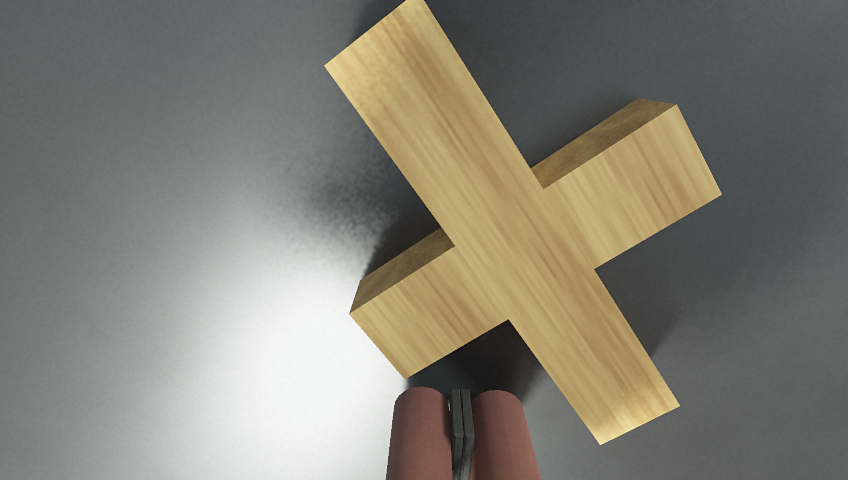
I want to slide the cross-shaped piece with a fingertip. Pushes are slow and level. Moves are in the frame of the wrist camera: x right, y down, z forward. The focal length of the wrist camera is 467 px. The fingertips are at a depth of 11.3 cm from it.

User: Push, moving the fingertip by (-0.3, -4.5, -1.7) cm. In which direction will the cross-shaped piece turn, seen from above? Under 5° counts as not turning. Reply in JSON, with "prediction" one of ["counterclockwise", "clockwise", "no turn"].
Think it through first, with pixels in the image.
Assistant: The push goes from (457, 422) to (449, 235).
In the image, it goes mostly up.
The center of mass is at (517, 242).
The push's line passes left of the center of mass.
Pushing up, left of the center of mass, turns it clockwise.
Answer: {"prediction": "clockwise"}
